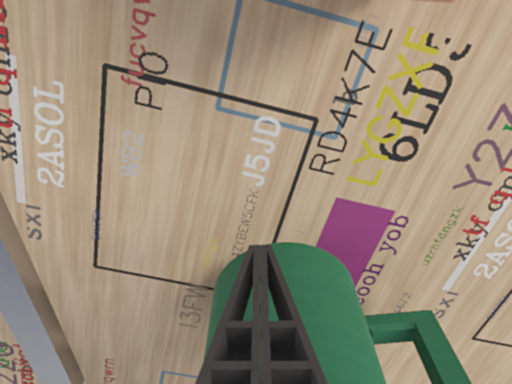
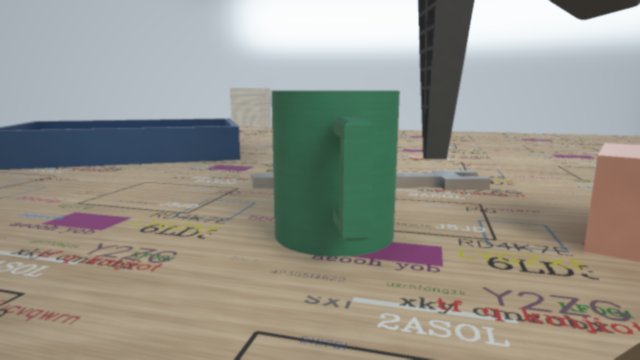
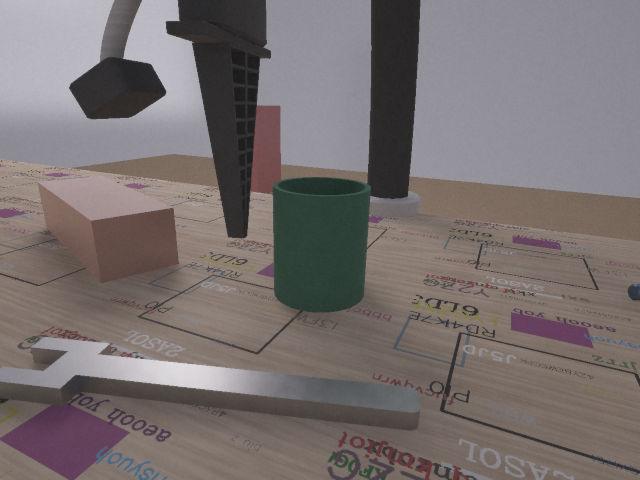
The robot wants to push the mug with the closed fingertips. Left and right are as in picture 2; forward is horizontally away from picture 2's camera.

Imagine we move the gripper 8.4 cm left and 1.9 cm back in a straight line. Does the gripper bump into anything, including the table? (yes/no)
yes
